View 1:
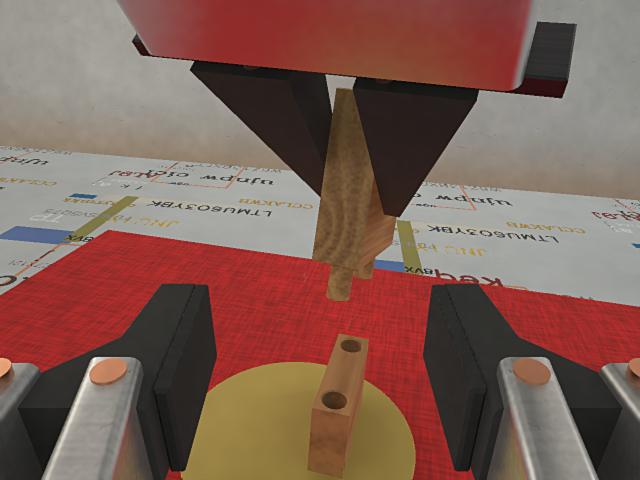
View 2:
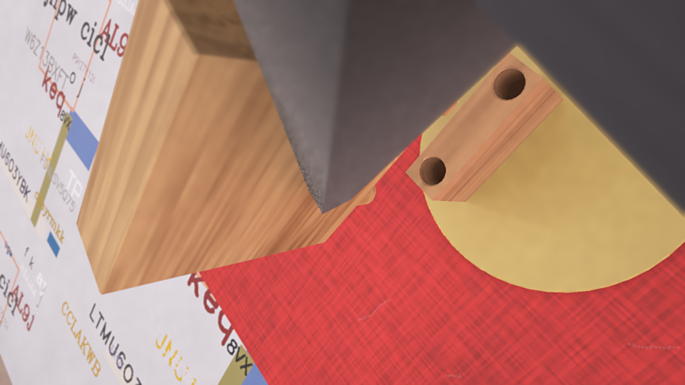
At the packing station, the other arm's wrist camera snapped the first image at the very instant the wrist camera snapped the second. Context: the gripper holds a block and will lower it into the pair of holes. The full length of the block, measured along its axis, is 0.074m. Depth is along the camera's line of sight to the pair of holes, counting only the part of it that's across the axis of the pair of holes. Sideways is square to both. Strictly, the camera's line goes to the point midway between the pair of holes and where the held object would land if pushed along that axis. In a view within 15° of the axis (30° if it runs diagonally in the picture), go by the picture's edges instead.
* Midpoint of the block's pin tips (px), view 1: (351, 286)
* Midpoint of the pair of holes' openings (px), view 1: (343, 369)
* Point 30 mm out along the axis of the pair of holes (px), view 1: (350, 307)
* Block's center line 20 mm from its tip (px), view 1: (358, 239)
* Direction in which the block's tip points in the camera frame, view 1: [-0.14, 0.97, 0.20]
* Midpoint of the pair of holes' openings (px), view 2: (468, 129)
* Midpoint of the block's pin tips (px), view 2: (401, 147)
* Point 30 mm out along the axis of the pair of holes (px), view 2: (428, 113)
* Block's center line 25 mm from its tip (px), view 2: (336, 151)
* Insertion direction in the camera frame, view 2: [0.58, 0.03, 0.81]
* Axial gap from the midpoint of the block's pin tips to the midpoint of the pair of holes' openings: 32.9 mm
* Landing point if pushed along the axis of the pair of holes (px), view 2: (449, 159)
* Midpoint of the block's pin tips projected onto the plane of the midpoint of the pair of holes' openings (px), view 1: (344, 353)
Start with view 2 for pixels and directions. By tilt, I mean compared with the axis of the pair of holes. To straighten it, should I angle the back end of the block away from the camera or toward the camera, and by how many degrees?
Toward the camera, 7 degrees
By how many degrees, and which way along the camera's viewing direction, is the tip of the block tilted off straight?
7° toward the camera
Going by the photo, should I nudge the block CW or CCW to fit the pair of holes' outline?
Nudge it 7° CCW.
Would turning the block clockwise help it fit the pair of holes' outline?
No.
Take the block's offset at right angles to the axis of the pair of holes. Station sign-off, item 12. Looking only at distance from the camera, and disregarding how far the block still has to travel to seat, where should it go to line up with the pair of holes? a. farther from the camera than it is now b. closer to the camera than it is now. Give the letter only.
b
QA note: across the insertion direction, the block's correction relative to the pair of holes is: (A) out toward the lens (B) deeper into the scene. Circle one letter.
A
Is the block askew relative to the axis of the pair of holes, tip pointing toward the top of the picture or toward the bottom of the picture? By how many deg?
10° up
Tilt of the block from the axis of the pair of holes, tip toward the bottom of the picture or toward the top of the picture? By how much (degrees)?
10° up
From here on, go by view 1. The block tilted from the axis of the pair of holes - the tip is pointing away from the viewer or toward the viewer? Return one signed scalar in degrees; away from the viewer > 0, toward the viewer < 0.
-12
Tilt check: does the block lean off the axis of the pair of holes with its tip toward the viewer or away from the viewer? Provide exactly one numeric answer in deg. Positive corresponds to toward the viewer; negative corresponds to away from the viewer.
+12
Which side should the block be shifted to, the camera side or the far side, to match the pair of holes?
The camera side, 11.3 mm.
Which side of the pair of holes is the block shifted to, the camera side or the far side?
The far side, 11.3 mm.
